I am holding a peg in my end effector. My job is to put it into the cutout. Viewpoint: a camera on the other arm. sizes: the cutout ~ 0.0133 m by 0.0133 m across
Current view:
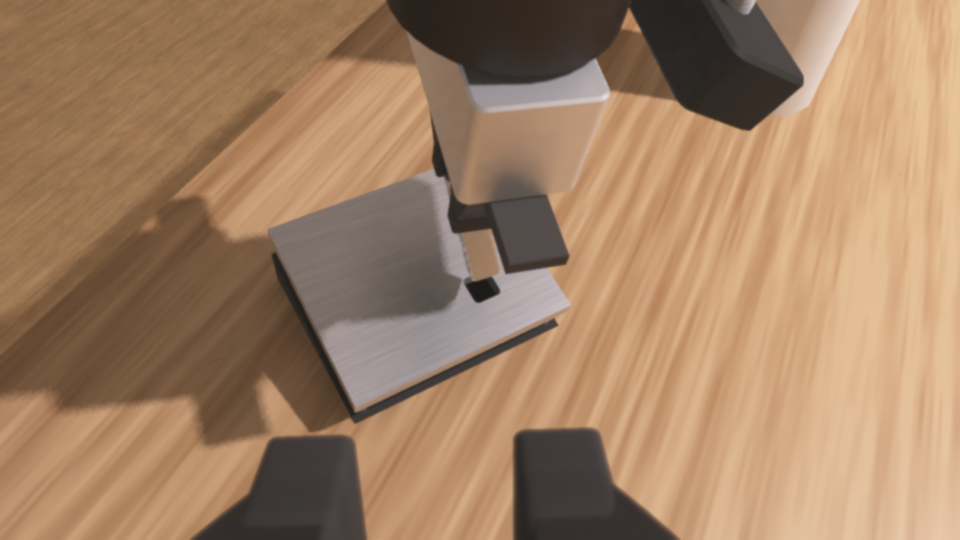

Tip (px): (483, 270)
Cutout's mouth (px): (481, 286)
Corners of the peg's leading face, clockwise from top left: (465, 267), (493, 258), (501, 273), (472, 282)
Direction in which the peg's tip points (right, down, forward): [0.20, 0.82, 0.54]
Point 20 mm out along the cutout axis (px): (489, 264)
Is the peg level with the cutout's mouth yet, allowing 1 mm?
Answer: No
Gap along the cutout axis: 1.7 cm
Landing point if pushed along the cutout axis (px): (476, 288)
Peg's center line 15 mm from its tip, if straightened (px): (489, 252)
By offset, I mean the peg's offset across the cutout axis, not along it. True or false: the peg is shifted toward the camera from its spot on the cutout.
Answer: True
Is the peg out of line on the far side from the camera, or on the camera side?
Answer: On the camera side, 2 mm.
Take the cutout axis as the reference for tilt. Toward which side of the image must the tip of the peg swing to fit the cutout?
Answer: Left
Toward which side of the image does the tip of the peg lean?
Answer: Right
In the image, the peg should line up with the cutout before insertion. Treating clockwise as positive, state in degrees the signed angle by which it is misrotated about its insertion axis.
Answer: +15°
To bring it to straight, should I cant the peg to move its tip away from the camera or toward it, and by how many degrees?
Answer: Tip away from the camera, 23°
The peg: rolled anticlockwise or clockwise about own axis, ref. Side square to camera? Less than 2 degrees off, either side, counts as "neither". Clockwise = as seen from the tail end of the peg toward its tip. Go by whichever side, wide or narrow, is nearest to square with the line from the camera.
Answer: Anticlockwise
